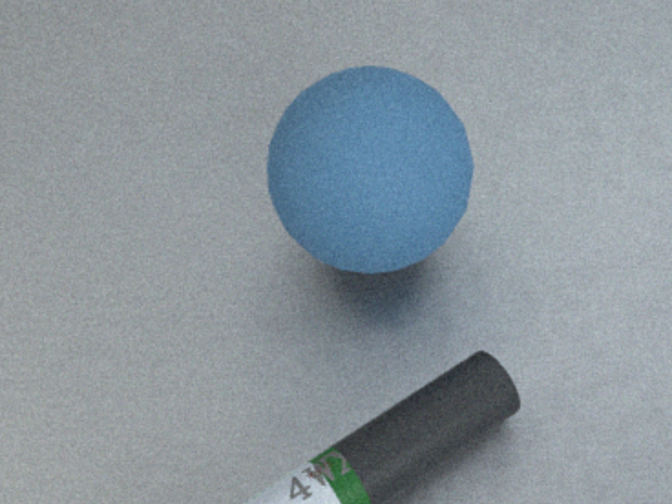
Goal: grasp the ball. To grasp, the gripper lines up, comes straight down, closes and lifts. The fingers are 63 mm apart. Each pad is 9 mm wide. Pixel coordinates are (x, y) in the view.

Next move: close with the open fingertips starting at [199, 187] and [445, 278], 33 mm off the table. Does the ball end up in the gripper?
No.
